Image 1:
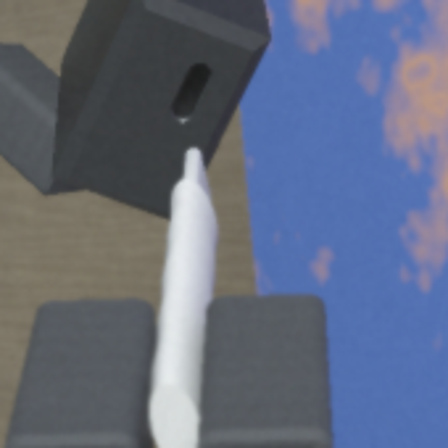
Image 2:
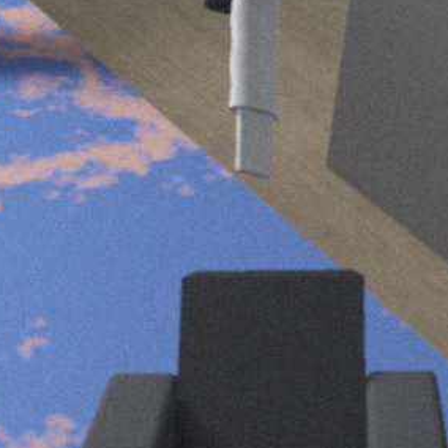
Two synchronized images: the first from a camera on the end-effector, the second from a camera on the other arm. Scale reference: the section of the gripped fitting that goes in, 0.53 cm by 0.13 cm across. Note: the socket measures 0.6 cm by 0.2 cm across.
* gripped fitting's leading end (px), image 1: (198, 174)
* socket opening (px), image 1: (191, 92)
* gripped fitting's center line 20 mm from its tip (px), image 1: (188, 289)
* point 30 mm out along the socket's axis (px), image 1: (203, 252)
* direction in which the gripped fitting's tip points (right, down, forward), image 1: [0.01, -0.43, 0.90]
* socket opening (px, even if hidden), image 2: (251, 290)
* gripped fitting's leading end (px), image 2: (253, 174)
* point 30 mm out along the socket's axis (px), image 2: (255, 85)
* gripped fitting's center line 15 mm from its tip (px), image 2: (255, 71)
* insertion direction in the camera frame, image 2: [0.01, 0.95, -0.33]
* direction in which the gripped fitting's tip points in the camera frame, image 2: [0.01, 0.97, -0.25]
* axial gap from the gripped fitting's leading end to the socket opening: 16.5 mm
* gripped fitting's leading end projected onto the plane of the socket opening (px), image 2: (251, 290)
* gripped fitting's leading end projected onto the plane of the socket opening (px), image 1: (192, 93)
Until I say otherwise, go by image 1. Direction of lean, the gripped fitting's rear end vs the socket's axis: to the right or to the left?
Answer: left
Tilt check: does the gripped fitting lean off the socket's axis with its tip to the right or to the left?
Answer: right
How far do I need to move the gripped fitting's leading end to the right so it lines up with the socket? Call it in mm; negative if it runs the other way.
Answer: -0.1
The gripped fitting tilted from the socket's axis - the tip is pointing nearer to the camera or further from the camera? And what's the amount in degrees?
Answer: 2.1° further
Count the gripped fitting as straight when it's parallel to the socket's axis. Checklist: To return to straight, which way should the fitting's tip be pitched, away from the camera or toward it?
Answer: The tip should be pitched 2.1° toward the camera.
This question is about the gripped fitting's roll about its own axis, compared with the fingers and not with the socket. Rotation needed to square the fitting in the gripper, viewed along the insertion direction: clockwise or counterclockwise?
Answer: Clockwise
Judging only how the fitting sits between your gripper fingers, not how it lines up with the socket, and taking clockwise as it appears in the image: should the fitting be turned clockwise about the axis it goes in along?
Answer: Yes
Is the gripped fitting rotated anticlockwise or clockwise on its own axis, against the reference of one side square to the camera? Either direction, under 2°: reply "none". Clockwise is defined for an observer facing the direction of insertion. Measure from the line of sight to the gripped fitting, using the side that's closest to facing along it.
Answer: anticlockwise
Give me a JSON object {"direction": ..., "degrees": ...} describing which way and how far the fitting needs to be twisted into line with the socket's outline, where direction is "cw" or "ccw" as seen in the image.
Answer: {"direction": "cw", "degrees": 36.1}
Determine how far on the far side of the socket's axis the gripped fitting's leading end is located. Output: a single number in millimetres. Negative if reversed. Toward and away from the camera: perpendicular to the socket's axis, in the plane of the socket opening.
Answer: 0.1
